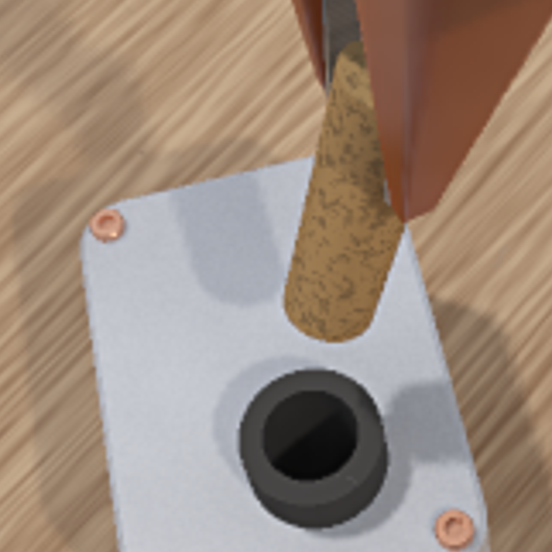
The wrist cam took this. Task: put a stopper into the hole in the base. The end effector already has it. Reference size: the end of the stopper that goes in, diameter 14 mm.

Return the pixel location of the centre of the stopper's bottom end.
(328,305)
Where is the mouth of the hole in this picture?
(310,435)
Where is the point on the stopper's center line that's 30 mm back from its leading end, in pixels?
(371,158)
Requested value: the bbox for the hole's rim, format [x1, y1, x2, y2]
[261, 390, 358, 481]
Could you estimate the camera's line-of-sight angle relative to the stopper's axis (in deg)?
41°
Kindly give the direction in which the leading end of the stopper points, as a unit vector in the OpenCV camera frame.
[-0.20, 0.71, 0.67]
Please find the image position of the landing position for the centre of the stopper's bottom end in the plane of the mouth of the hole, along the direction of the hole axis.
(343,368)
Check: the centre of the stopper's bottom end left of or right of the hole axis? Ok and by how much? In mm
right, 7 mm
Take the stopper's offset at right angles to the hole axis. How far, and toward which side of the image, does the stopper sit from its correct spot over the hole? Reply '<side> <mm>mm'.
right 7mm
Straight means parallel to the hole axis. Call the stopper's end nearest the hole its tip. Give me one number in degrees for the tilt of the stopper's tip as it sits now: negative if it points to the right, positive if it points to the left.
+19°
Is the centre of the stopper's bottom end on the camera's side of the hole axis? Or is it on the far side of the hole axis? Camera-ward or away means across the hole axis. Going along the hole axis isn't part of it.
far side
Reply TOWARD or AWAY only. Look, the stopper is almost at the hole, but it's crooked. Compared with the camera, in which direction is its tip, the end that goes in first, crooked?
TOWARD
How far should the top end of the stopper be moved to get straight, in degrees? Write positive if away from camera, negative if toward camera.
-7°
